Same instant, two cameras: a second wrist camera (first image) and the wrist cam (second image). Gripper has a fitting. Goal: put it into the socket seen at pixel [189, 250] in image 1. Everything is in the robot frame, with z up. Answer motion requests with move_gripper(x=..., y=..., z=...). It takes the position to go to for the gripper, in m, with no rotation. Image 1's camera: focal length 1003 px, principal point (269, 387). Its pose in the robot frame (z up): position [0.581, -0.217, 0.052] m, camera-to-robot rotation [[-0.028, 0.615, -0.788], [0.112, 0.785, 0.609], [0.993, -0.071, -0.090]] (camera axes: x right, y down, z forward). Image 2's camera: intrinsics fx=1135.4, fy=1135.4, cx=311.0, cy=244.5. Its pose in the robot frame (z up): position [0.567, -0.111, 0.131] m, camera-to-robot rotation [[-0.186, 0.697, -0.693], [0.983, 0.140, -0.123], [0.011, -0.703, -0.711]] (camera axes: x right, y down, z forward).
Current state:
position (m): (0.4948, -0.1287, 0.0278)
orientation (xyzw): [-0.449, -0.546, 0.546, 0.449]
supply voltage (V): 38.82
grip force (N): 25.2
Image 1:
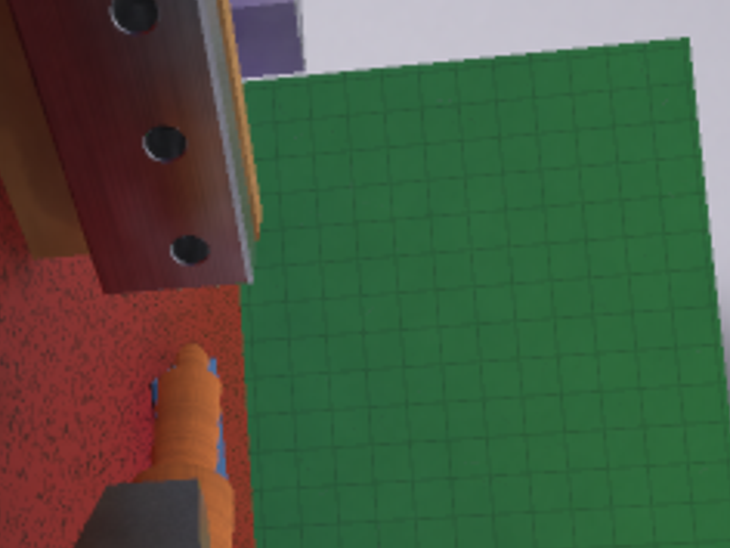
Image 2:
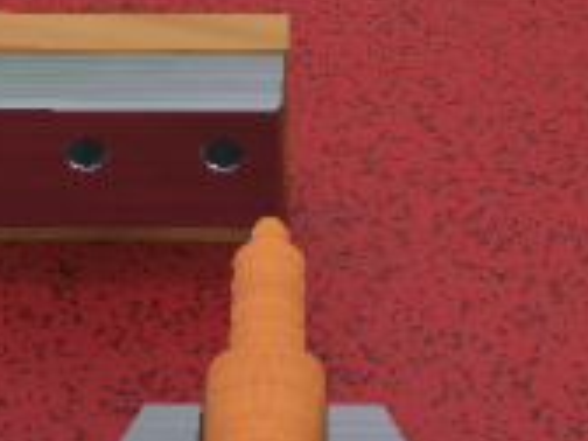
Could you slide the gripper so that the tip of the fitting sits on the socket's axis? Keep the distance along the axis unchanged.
move_gripper(x=0.4961, y=-0.1353, z=0.0278)
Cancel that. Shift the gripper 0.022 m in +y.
move_gripper(x=0.4948, y=-0.1067, z=0.0278)
